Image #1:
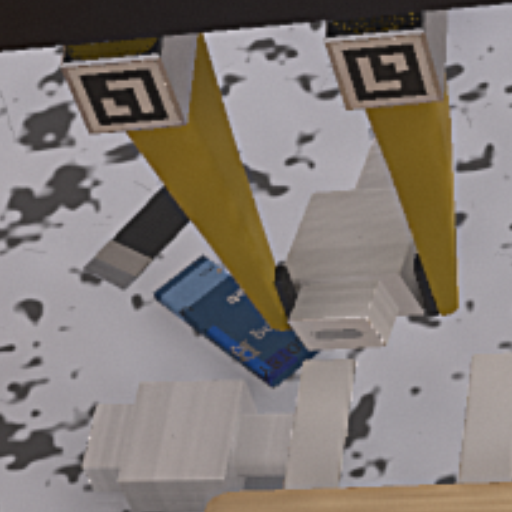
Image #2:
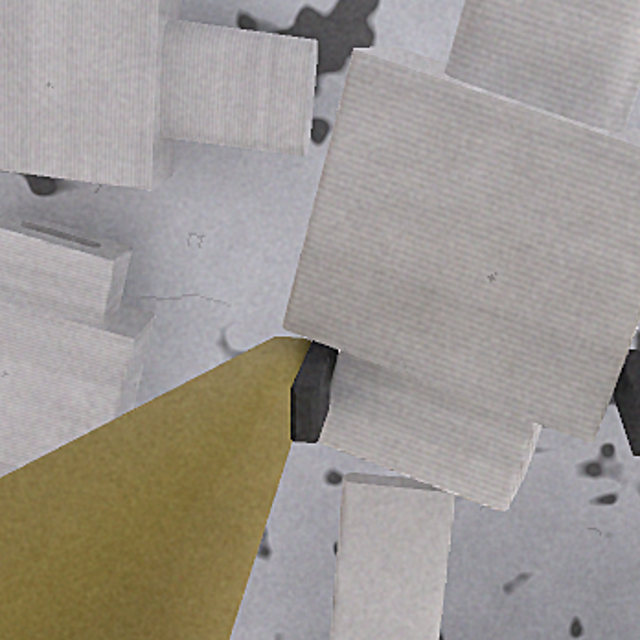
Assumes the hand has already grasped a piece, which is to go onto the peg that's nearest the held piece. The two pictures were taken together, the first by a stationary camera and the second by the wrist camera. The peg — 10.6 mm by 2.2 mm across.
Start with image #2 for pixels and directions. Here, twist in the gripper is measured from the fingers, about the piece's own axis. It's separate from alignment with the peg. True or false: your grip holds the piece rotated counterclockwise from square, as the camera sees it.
False
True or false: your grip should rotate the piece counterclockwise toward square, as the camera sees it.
True
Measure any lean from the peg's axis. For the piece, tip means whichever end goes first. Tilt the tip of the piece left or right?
Right
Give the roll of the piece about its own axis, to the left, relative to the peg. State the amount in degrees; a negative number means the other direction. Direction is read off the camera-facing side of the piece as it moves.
13.7
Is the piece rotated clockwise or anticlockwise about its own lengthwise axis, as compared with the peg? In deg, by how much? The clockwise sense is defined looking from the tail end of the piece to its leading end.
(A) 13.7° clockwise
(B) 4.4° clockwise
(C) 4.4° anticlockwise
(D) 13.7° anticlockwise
A
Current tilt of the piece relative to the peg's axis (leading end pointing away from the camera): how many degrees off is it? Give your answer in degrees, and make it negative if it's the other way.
0.4
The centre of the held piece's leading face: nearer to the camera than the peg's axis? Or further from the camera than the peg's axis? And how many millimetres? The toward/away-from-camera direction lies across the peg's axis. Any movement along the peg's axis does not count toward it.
Nearer, 3.7 mm
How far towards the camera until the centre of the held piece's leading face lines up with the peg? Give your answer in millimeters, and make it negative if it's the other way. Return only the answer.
-3.7
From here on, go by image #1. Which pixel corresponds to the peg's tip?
[329, 363]
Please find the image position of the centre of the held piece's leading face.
[336, 334]
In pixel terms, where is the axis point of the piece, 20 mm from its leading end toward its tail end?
[365, 256]
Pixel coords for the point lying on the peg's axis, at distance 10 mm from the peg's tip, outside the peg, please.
[335, 323]
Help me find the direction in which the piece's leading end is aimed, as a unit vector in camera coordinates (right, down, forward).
[-0.18, 0.82, -0.54]
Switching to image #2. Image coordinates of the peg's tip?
[400, 482]
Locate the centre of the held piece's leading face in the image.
[422, 459]
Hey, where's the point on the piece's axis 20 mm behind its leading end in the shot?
[488, 249]
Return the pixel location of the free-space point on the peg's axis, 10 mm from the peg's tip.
[410, 381]
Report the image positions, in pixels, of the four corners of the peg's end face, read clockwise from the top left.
[345, 471], [455, 482], [455, 492], [343, 481]
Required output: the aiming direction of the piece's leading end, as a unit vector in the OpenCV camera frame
[-0.30, 0.90, 0.33]
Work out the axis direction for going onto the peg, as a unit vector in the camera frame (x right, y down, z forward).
[-0.12, 0.93, 0.34]
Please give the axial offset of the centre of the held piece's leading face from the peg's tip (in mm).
4.1 mm
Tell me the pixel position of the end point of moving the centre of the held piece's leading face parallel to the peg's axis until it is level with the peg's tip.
[417, 501]
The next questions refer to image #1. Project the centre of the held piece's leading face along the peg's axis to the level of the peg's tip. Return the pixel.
[334, 351]
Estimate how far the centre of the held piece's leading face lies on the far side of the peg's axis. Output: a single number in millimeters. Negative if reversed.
-4.1
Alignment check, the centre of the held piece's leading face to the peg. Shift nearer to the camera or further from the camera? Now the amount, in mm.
Further, 4.1 mm
